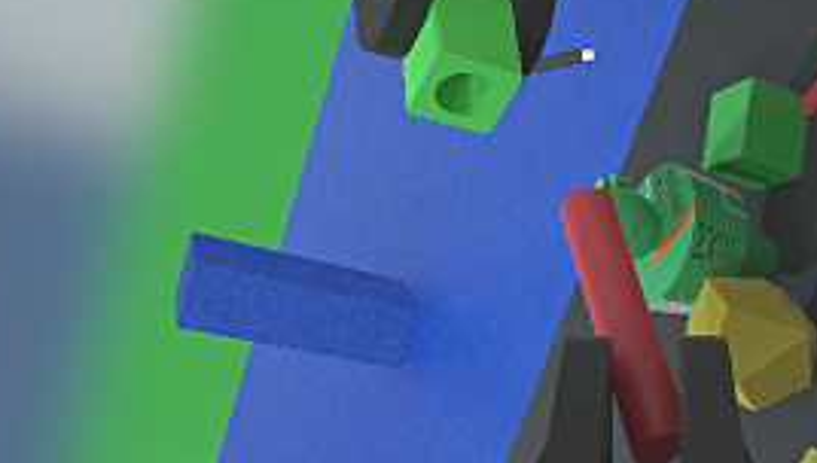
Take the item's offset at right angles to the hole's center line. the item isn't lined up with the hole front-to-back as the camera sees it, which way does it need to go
forward, toward the camera
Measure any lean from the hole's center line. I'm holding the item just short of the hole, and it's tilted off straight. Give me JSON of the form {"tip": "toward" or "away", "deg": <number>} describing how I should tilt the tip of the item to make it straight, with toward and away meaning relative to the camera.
{"tip": "toward", "deg": 5}
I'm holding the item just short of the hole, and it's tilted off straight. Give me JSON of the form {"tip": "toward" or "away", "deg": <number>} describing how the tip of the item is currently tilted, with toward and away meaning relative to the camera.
{"tip": "away", "deg": 5}
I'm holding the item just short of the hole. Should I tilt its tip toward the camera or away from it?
Toward the camera.
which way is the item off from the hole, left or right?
right
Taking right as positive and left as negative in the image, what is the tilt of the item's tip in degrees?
-5°
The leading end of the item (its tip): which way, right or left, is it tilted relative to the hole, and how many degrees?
Left, 5°
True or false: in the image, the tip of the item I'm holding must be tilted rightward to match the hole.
True
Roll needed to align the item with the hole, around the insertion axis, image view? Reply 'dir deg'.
cw 7
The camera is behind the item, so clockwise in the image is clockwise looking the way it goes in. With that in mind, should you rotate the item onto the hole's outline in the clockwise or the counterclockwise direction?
Rotate it in the clockwise direction.
